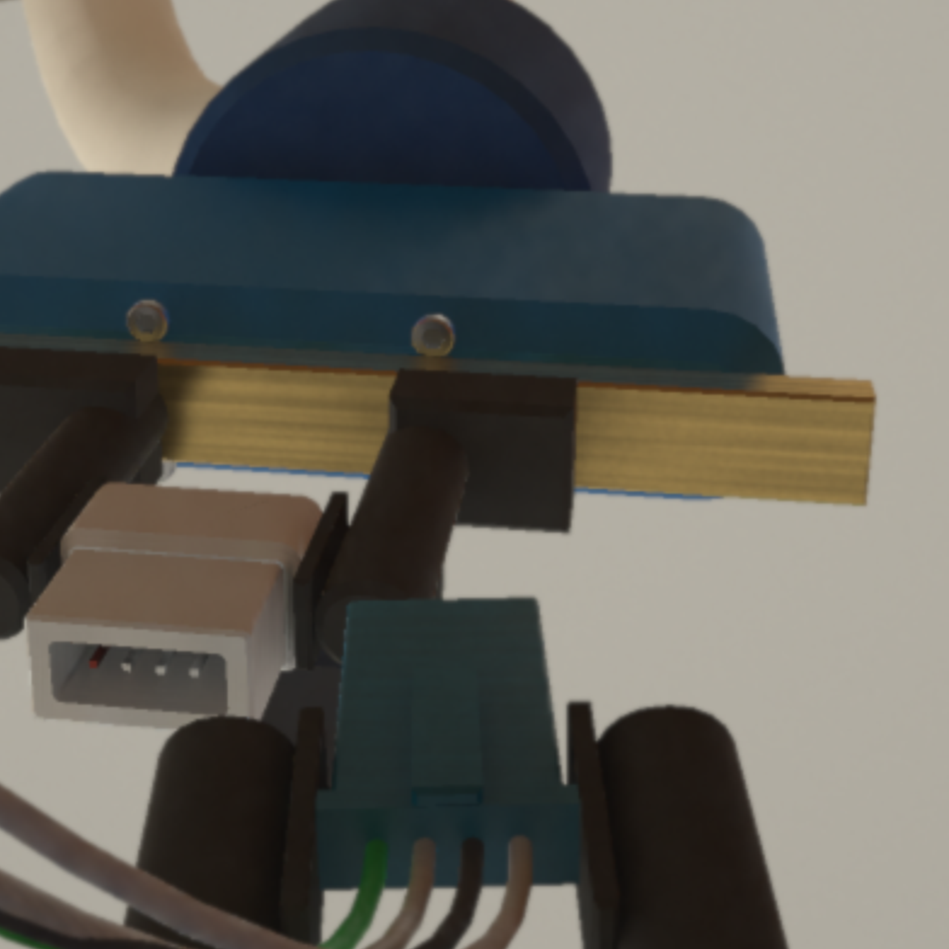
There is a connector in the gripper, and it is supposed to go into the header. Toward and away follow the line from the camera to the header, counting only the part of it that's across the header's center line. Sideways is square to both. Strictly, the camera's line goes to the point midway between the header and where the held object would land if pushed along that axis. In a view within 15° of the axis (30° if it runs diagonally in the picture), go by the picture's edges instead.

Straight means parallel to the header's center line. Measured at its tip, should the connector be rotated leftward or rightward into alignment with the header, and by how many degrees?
Rightward, 7°

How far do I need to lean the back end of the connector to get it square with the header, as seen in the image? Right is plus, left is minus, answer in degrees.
-7°

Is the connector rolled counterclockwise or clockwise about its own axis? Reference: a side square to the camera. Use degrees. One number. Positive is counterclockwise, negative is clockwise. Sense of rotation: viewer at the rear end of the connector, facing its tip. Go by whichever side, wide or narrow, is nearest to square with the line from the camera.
0

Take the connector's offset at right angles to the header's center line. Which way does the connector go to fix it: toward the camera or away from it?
Away from the camera, 18.1 mm.

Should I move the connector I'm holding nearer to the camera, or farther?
I should move it farther.

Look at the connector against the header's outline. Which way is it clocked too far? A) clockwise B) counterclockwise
B

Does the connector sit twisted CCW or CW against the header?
It sits twisted 2° CCW.

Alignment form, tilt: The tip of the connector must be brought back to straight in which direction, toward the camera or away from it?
The tip must be brought back 5° toward the camera.
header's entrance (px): (138, 678)
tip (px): (443, 628)
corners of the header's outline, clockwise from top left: (47, 640), (225, 654), (228, 716), (52, 701)
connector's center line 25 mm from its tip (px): (448, 821)
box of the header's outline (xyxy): [47, 640, 228, 716]
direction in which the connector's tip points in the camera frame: [0.00, -0.29, 0.96]
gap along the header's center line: 3.3 mm
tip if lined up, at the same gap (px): (125, 700)
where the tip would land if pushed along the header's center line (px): (449, 606)
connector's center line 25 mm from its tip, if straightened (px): (392, 829)
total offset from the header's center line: 28.1 mm
